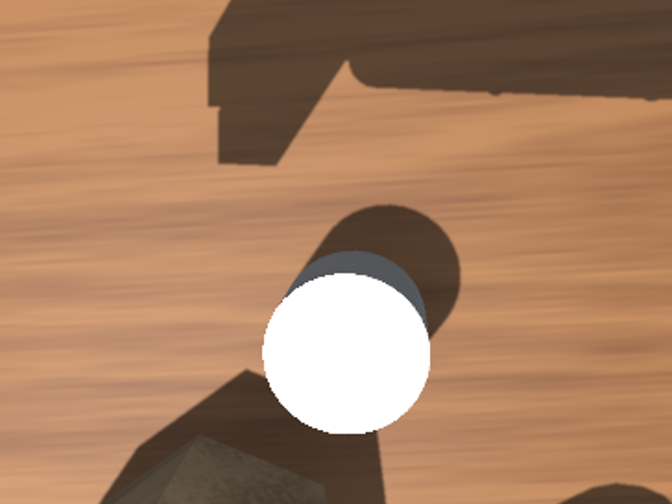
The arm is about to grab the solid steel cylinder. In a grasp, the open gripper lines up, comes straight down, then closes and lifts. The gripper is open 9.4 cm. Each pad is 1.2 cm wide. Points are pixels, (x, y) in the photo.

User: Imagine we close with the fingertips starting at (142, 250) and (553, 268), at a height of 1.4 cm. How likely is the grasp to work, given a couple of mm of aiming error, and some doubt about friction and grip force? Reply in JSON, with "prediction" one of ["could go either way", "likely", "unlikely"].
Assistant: {"prediction": "unlikely"}
